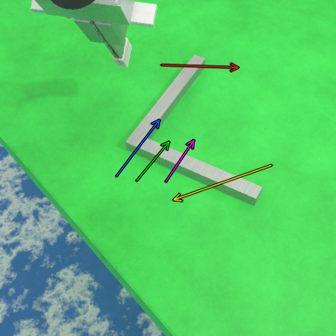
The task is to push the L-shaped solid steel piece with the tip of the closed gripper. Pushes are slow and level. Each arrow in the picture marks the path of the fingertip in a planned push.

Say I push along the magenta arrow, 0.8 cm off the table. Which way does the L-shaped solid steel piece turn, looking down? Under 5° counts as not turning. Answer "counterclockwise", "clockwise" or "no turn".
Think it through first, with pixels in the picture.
The push goes from (165, 181) to (193, 140).
In the picture, it goes mostly up.
The center of mass is at (181, 130).
The push's line passes right of the center of mass.
Pushing up, right of the center of mass, turns it counterclockwise.
Answer: counterclockwise
